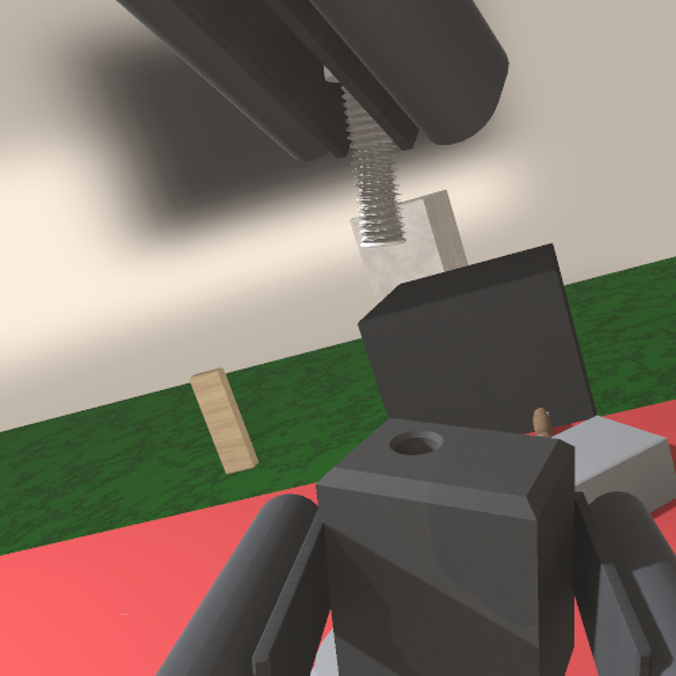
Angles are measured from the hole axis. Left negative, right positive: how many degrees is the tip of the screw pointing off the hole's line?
2°
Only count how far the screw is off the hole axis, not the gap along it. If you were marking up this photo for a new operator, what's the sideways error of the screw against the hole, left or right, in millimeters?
Left, 2.3 mm
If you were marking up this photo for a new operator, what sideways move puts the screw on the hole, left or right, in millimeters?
Right, 2.3 mm
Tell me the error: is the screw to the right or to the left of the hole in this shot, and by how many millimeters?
To the left, 2.3 millimeters
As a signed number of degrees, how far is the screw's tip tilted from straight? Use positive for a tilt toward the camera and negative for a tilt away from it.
+5°
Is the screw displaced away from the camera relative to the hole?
No
